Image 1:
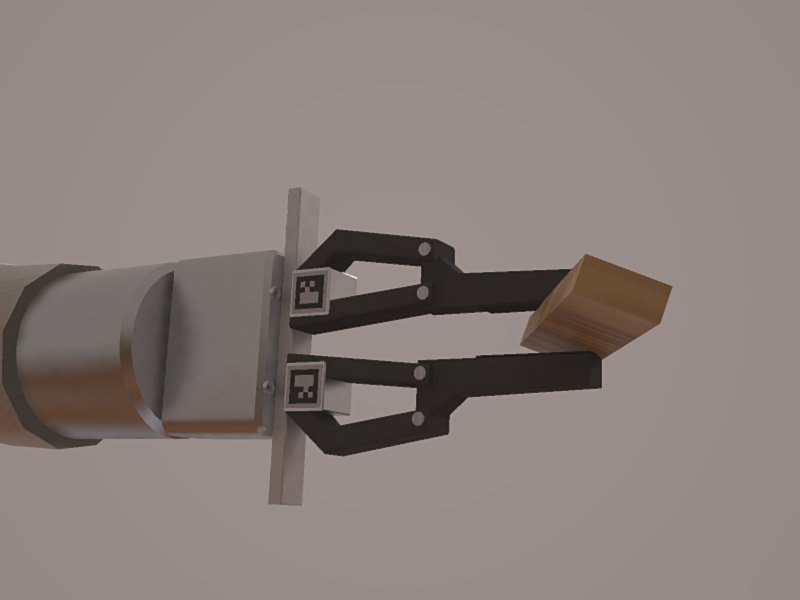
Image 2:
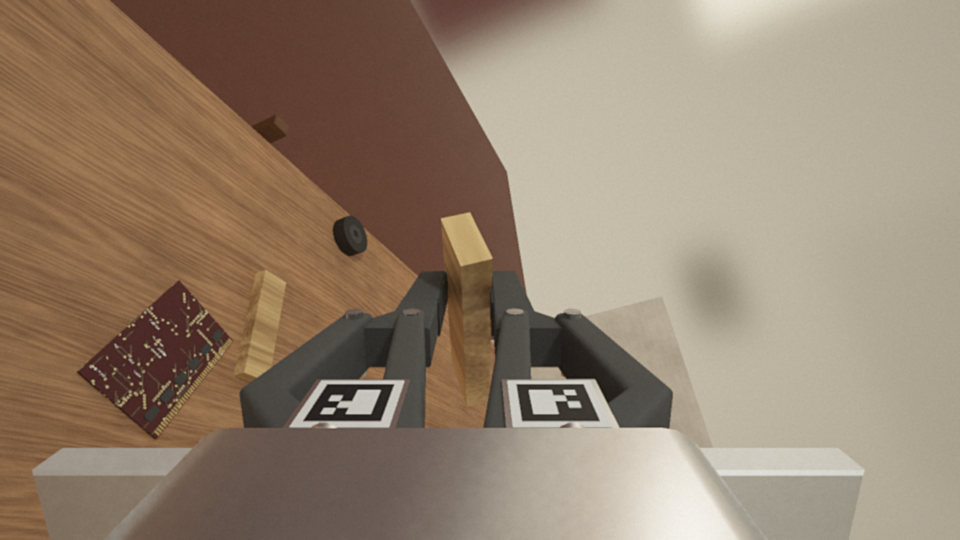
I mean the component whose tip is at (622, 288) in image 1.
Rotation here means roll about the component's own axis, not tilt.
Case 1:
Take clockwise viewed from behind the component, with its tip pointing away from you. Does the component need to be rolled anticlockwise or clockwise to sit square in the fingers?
Clockwise

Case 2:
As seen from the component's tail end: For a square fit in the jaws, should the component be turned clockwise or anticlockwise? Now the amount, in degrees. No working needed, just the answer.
Clockwise, 18°

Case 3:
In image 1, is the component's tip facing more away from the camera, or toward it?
Toward

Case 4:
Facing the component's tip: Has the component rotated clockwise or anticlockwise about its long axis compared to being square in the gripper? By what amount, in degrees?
Clockwise, 18°
